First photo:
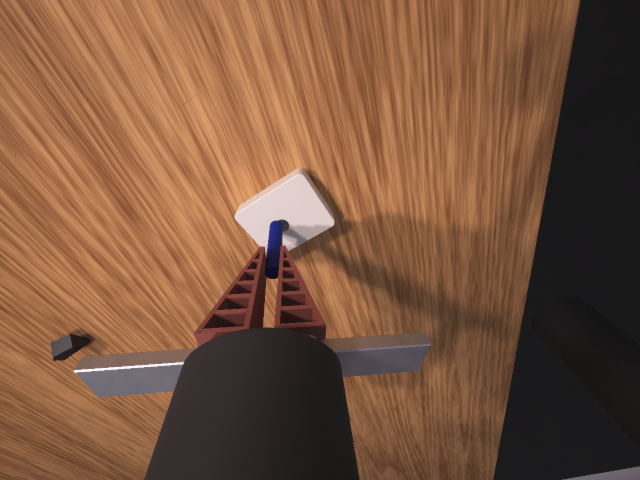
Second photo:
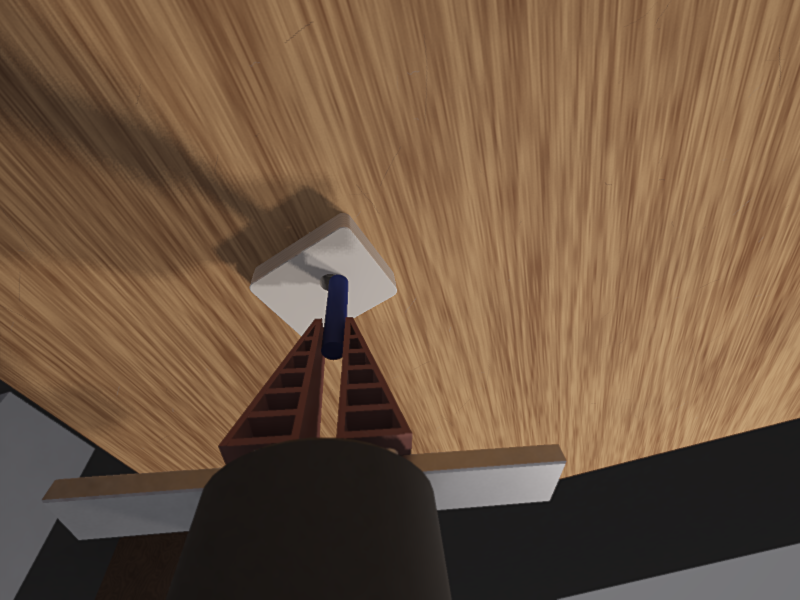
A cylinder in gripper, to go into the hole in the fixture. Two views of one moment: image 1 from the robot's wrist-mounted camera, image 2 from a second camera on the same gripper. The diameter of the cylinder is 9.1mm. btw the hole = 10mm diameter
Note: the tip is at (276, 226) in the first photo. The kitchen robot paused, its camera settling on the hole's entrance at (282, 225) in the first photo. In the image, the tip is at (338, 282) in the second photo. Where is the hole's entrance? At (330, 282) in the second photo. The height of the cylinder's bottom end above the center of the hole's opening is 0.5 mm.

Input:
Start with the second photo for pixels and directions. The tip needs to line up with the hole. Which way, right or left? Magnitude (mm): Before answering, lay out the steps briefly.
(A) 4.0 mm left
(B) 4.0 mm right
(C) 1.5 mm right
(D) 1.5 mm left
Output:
Tip at (338, 282), hole at (330, 282)
Gap along the axis ≈ 0.5 mm
Pushed straight in, it lands at (338, 282)
Its miss has a component of 8.6 px right
Scale that way ≈ 2.14 px/mm
Offset = 8.6 / 2.14 = 4.0 mm
=> A
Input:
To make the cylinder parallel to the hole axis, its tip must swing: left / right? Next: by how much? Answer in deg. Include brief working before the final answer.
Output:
Tip at (338, 282)
30 mm back along its center line: (335, 320)
If it were straight, that would be at (338, 324)
The difference has a component of 2.8 px left
At about 2.46 px/mm, that's 2.8 / 2.46 = 1.1 mm
Its tail end leans asin(1.1 / 30) = 2° that way, so its tip points right
=> left, 2 degrees
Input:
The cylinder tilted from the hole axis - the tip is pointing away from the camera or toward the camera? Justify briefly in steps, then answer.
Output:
If it were straight, the cylinder would be seen about 35° from end-on
It's seen about 32° from end-on
Its tail end leans 35 - 32 = 3° toward the camera, so its tip points away from the camera
=> away
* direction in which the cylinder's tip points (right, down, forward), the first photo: [-0.09, -0.58, 0.81]
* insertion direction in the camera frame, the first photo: [-0.06, -0.53, 0.85]
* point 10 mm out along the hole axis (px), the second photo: (329, 295)
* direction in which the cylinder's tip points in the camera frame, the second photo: [-0.09, -0.58, 0.81]
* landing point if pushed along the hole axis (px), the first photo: (276, 225)
